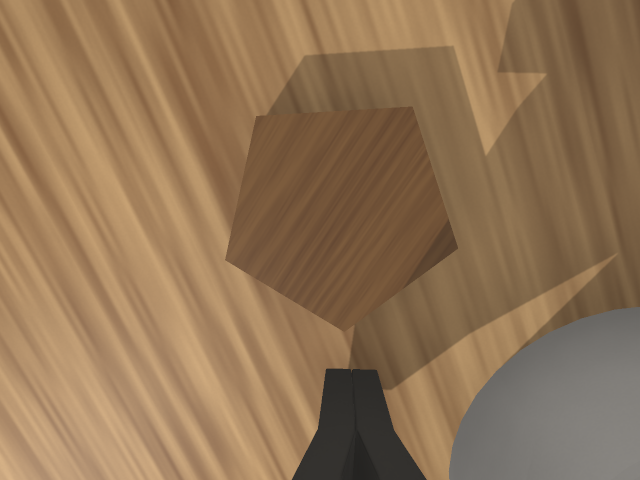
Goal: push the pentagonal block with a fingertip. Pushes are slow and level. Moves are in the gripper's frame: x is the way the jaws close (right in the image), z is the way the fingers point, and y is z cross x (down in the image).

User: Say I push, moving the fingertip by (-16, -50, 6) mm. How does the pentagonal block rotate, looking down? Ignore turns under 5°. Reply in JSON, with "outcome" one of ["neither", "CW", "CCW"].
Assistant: {"outcome": "CW"}

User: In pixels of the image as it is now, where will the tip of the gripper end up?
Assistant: (304, 254)

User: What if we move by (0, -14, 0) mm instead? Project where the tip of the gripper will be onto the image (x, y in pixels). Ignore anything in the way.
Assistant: (351, 363)
